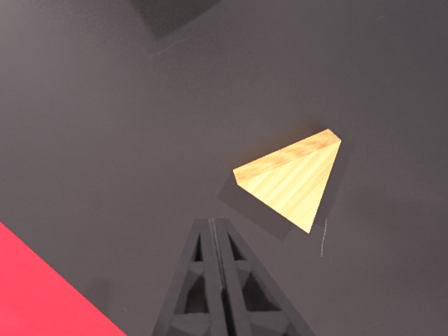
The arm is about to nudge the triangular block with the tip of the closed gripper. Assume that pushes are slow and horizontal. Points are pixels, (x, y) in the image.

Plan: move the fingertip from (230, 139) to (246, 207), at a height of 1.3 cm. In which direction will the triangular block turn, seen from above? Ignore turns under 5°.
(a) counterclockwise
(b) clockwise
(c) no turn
a
